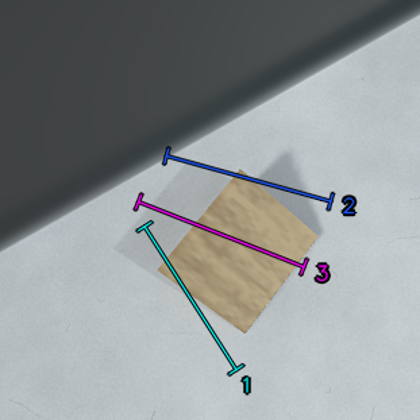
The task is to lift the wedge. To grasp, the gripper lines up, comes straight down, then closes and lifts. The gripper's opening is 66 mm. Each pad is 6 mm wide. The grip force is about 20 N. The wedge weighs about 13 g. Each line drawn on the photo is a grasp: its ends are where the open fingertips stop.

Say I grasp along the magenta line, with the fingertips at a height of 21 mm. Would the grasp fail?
Yes
